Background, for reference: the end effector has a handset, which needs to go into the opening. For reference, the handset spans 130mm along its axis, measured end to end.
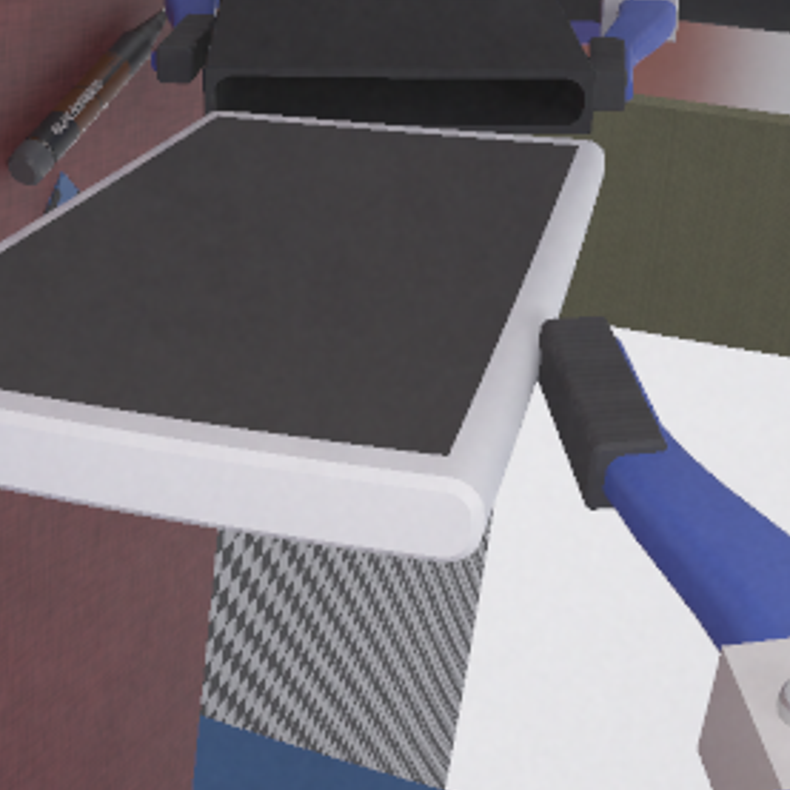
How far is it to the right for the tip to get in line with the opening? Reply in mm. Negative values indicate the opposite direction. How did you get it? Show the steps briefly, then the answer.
Tip at (399, 148), opening at (399, 101)
Gap along the axis ≈ 32.2 mm
Pushed straight in, it lands at (391, 85)
Its miss has a component of 6.0 px to the left
Scale that way ≈ 5.44 px/mm
Offset = 6.0 / 5.44 = 1.1 mm
Answer: 1.1
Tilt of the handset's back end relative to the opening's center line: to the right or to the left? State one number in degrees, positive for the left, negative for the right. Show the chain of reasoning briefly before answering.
Tip at (399, 148)
50 mm back along its center line: (324, 230)
If it were straight, that would be at (415, 282)
The difference has a component of 83.4 px to the left
At about 7.47 px/mm, that's 83.4 / 7.47 = 11.2 mm
Its back end leans asin(11.2 / 50) = 13° that way, so its tip points to the right
Answer: 13
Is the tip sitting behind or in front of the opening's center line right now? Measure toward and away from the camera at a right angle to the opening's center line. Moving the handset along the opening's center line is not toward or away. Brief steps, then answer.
Tip at (399, 148), opening at (399, 101)
Gap along the axis ≈ 32.2 mm
Pushed straight in, it lands at (391, 85)
Its miss has a component of 17.2 px toward the viewer
Scale that way ≈ 5.14 px/mm
Offset = 17.2 / 5.14 = 3.3 mm
Answer: In front
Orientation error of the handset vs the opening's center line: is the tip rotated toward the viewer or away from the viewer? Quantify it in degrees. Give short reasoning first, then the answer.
Tip at (399, 148)
50 mm back along its center line: (324, 230)
If it were straight, that would be at (415, 282)
The difference has a component of 56.5 px toward the viewer
At about 6.74 px/mm, that's 56.5 / 6.74 = 8.4 mm
Its back end leans asin(8.4 / 50) = 10° that way, so its tip points away from the viewer
Answer: Away, 10°
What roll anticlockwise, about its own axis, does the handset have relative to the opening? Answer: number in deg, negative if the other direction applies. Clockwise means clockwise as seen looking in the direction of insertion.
0
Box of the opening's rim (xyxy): [214, 75, 582, 126]
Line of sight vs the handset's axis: 17°
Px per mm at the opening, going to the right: 5.4
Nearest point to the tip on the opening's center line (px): (408, 166)
